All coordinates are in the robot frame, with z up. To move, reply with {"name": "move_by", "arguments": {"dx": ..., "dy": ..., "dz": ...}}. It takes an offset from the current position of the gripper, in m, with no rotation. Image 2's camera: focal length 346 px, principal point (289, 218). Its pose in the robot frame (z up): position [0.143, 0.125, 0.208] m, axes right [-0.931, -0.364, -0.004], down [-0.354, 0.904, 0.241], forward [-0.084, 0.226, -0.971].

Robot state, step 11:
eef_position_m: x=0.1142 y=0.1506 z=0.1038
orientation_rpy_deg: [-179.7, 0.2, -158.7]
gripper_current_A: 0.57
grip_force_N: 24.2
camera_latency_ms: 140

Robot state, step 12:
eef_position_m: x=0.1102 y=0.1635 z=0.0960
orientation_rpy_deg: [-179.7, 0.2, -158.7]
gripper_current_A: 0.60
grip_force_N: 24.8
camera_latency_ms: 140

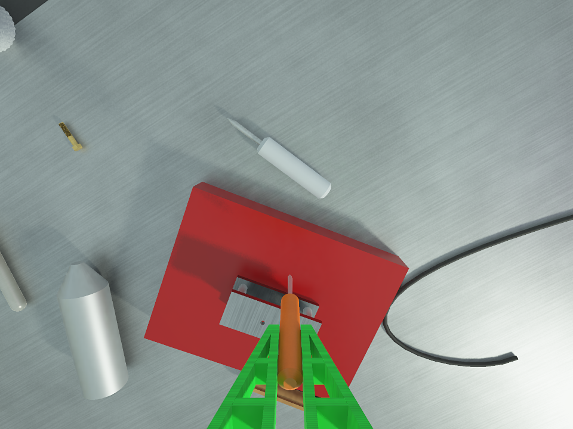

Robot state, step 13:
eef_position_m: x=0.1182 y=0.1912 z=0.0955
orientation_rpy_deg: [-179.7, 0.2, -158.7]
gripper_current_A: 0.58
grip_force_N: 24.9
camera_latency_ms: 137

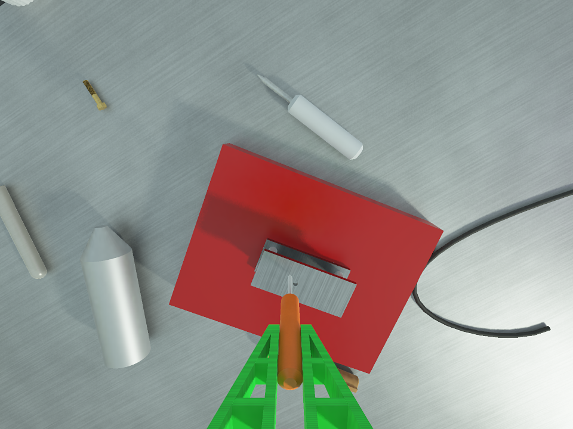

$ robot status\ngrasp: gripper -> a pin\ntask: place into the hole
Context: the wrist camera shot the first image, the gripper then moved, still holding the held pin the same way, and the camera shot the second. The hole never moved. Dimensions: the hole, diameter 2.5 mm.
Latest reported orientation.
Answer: [-179.7, 0.2, -158.7]

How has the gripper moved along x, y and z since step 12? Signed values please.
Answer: x=0.0080 y=0.0277 z=-0.0005
